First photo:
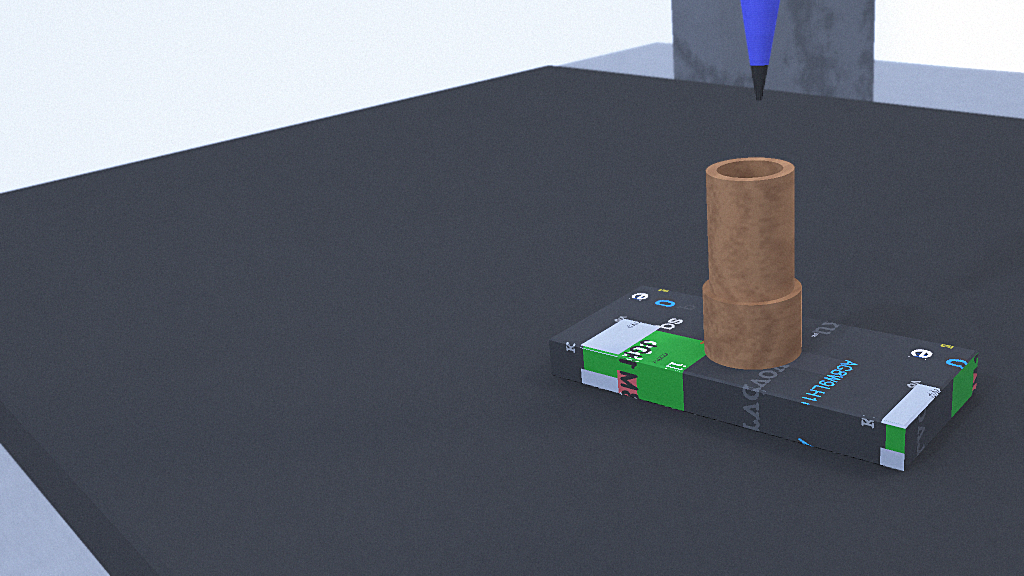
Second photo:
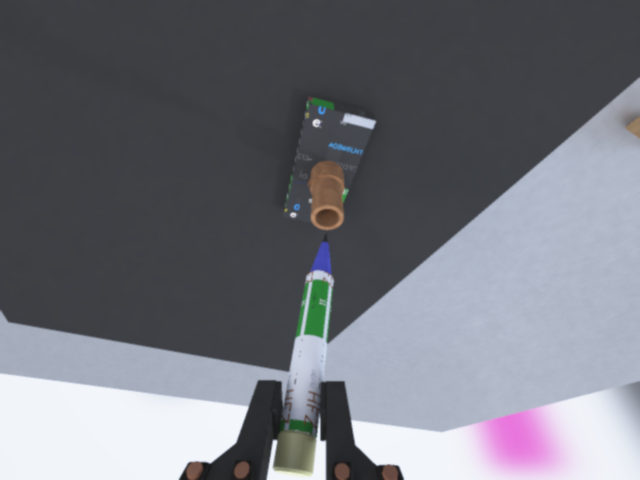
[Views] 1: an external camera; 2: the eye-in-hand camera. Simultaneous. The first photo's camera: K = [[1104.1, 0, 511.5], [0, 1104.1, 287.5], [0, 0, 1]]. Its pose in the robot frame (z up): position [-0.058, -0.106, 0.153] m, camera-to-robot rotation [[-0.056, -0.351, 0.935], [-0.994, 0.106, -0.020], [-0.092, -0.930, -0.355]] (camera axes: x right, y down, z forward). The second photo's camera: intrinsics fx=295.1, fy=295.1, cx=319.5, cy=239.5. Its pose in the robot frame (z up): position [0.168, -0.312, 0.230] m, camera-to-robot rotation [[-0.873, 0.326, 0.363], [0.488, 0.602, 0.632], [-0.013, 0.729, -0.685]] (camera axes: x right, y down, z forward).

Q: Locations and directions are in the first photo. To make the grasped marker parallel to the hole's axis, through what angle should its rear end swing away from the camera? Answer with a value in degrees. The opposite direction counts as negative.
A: -6

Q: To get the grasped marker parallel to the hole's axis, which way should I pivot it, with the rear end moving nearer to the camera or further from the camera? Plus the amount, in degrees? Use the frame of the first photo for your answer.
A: 6° nearer

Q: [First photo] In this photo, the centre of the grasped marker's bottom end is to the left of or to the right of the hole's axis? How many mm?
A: 2.7 mm right

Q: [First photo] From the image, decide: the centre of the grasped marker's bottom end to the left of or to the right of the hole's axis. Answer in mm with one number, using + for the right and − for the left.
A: 2.7

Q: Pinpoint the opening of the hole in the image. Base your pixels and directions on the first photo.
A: (749, 168)

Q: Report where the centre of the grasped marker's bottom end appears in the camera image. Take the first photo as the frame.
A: (758, 100)

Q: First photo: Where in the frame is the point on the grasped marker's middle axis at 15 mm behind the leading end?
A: (759, 43)

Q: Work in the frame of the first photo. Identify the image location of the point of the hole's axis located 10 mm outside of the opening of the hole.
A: (749, 133)

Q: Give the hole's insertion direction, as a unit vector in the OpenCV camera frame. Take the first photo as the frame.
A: [0.09, 0.93, 0.36]

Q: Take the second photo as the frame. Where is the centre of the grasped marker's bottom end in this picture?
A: (326, 234)

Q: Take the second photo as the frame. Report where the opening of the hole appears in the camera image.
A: (327, 218)

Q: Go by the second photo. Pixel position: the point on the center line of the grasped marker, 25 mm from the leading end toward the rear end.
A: (322, 262)

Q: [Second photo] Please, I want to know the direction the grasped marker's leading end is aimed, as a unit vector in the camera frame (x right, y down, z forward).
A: [0.12, -0.72, 0.68]

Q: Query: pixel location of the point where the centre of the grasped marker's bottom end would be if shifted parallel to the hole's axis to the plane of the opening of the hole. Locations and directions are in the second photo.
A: (326, 215)

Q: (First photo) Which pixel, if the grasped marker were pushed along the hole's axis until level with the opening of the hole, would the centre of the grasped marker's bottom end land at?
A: (759, 168)

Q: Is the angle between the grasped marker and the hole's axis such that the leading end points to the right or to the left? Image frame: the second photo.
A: Right

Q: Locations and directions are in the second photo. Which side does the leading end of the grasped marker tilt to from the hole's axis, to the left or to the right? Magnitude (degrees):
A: 6° right
